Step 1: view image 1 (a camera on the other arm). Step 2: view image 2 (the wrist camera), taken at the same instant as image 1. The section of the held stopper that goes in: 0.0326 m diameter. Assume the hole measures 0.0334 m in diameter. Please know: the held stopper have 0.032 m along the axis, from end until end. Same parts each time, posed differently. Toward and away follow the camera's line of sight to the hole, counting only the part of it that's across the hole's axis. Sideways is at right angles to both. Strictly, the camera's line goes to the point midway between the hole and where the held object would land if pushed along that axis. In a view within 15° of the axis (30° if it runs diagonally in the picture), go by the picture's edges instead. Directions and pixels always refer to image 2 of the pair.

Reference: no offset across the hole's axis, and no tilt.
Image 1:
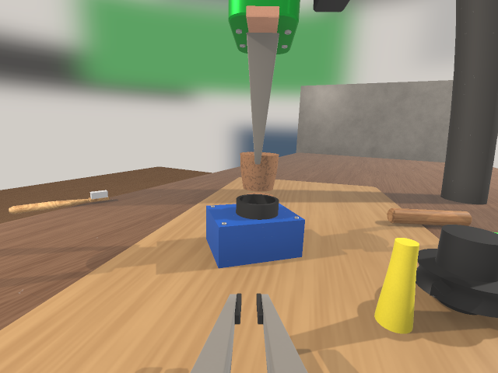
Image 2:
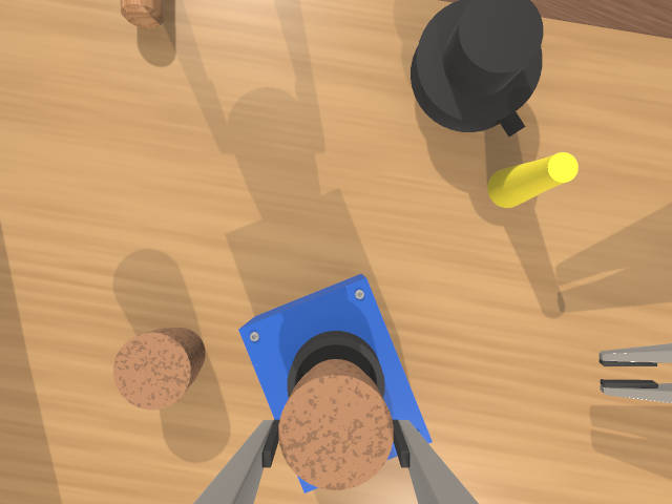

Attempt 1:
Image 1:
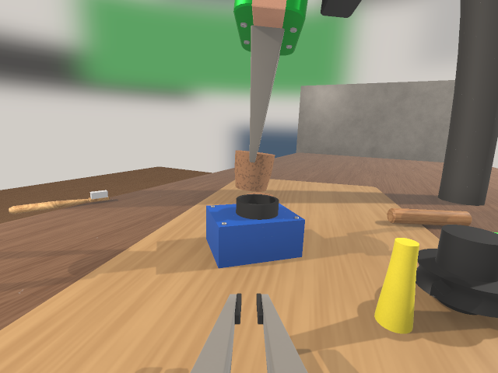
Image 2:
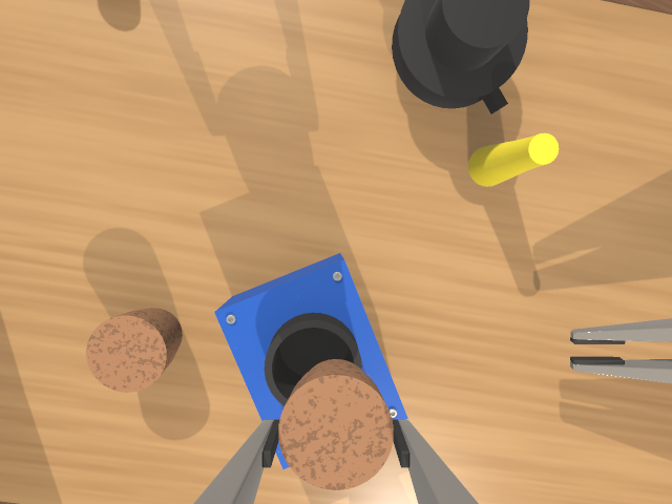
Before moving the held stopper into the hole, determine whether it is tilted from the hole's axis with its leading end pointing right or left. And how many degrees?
2.2 degrees right
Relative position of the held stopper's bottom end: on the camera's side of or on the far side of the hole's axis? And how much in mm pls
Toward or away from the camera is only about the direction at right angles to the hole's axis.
6 mm to the far side
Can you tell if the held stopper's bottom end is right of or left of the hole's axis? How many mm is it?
8 mm right
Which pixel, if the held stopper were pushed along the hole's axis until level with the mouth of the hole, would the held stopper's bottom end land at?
(334, 382)
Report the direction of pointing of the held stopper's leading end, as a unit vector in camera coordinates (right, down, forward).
[0.00, 0.00, 1.00]

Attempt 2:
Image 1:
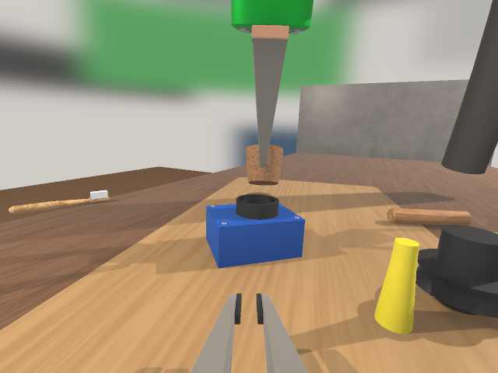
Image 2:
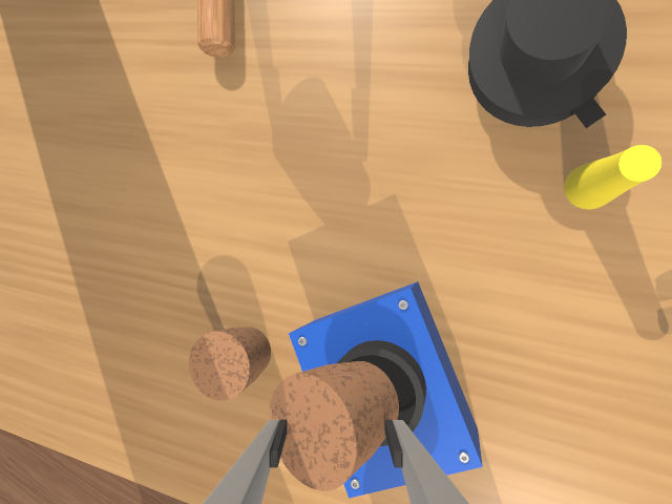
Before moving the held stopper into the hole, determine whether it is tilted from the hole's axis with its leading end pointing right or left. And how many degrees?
17.5 degrees right
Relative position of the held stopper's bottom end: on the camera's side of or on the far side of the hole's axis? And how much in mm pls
4 mm to the camera's side
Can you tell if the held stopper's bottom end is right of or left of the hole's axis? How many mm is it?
2 mm left
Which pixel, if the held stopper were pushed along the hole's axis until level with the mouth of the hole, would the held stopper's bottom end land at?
(373, 385)
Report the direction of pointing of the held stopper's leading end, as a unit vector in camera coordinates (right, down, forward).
[0.60, -0.02, 0.80]

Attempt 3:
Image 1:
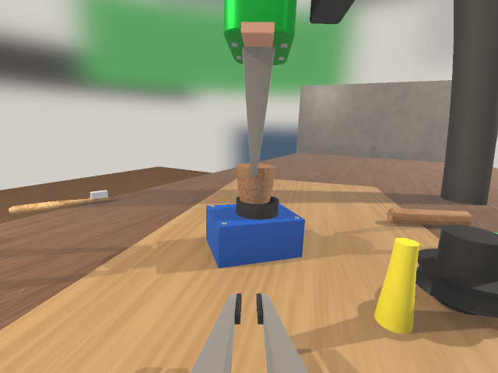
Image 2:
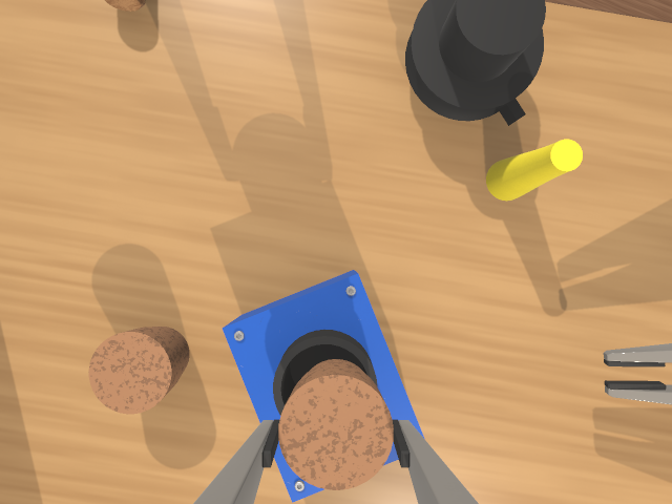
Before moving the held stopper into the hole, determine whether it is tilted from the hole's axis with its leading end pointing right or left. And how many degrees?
0.4 degrees right
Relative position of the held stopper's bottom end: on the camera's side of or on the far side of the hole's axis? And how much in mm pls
2 mm to the far side
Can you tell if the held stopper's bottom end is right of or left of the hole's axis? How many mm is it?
4 mm right
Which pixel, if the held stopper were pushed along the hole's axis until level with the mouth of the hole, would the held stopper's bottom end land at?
(335, 395)
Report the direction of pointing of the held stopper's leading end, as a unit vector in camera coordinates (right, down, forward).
[0.00, 0.00, 1.00]

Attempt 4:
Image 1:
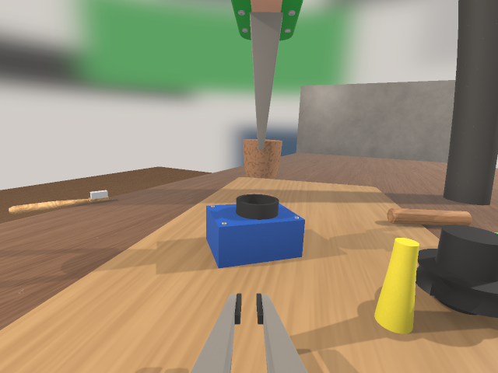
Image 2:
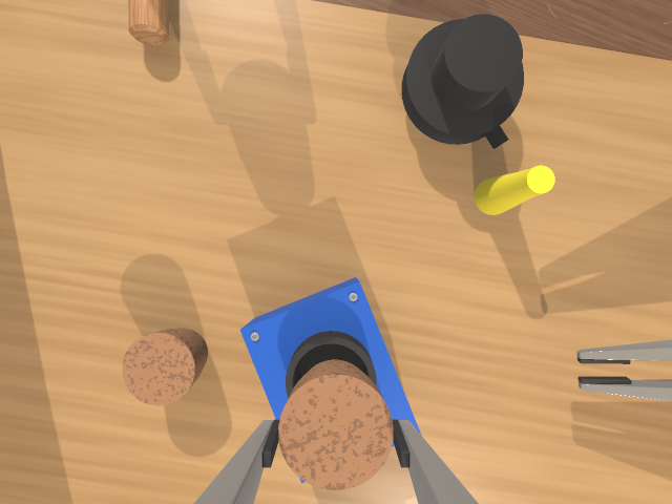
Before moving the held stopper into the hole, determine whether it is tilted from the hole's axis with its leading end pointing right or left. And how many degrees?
0.5 degrees left
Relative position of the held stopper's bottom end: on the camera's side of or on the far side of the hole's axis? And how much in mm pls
2 mm to the camera's side
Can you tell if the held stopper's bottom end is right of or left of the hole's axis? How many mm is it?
2 mm right
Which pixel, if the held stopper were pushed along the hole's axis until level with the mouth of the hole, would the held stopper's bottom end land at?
(334, 377)
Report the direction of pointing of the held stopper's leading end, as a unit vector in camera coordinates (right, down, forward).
[-0.01, 0.01, 1.00]
